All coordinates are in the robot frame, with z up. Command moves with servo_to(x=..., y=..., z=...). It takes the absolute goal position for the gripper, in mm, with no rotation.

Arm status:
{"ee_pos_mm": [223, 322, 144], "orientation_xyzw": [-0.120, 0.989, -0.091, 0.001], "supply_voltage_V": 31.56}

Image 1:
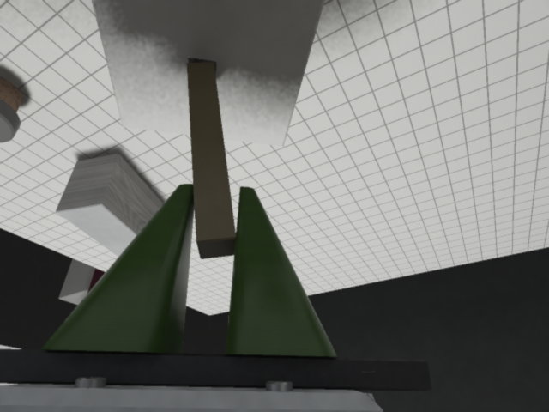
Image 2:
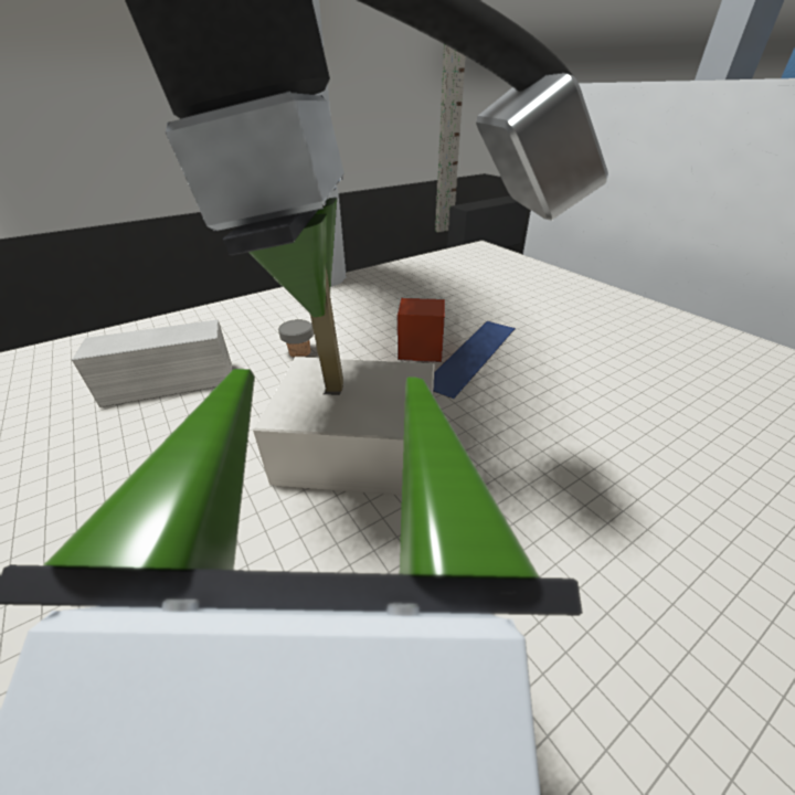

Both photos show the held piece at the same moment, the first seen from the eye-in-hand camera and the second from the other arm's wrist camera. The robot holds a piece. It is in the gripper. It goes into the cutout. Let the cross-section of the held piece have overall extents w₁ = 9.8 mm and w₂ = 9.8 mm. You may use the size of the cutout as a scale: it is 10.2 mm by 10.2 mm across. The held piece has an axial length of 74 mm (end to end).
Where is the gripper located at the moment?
[223, 322, 144]

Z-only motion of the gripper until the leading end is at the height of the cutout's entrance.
servo_to(x=223, y=322, z=141)
